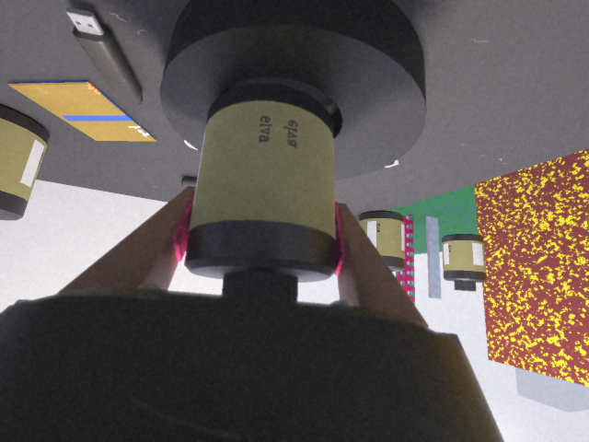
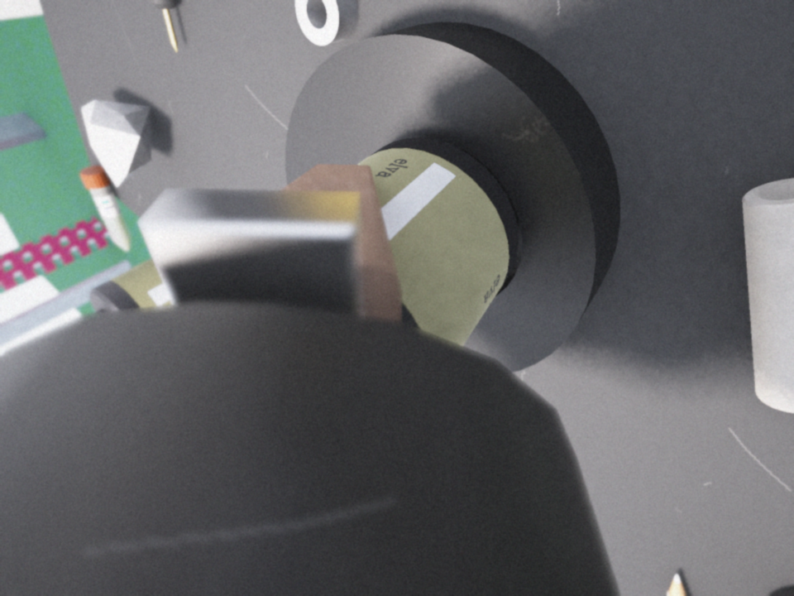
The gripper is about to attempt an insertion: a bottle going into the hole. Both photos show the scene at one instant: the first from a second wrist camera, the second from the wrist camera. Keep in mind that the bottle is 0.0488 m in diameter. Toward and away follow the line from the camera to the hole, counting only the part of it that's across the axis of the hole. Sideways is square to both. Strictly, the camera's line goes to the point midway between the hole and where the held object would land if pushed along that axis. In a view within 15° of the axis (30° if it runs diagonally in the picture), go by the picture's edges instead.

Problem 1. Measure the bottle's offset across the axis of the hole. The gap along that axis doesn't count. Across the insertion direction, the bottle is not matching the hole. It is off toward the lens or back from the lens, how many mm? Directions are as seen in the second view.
Toward the lens, 2.3 mm.
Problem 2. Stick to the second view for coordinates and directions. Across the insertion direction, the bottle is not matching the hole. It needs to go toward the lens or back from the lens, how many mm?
Back from the lens, 2.3 mm.
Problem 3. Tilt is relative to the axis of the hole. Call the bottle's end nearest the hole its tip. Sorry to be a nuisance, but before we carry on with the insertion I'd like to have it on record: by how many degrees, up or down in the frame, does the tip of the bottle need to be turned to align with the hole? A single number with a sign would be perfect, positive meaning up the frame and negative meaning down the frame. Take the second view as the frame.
-5°
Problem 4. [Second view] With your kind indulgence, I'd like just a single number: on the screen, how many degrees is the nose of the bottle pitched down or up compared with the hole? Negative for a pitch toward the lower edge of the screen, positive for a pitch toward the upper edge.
+5°
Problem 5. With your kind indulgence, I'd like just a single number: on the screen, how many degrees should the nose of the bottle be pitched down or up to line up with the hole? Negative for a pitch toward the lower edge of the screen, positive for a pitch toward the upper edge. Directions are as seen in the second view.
-5°
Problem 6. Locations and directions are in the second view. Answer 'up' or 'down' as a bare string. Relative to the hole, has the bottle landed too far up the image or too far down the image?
up
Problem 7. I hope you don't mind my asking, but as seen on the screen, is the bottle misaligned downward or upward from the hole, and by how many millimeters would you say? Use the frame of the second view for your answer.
Upward, 1.9 mm
